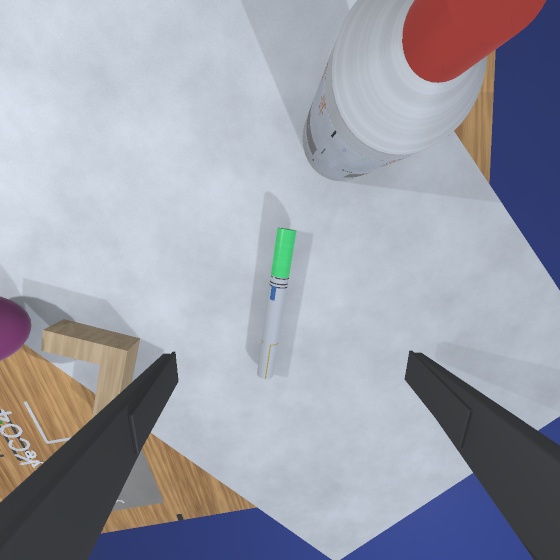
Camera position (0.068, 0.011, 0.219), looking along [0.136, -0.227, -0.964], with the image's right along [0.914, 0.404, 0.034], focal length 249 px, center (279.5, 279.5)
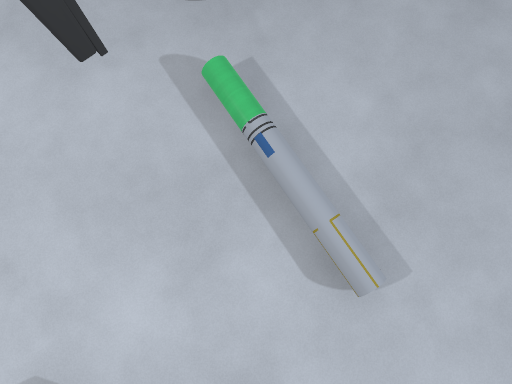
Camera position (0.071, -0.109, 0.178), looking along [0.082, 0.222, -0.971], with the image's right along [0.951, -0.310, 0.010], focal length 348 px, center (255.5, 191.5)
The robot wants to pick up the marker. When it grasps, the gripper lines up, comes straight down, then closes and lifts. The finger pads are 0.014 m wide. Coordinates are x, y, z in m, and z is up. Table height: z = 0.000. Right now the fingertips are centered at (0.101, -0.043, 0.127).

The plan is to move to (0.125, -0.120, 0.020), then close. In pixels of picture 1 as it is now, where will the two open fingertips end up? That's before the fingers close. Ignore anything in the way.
(218, 373) and (324, 372)

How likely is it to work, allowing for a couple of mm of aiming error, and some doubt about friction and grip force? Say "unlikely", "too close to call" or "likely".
unlikely
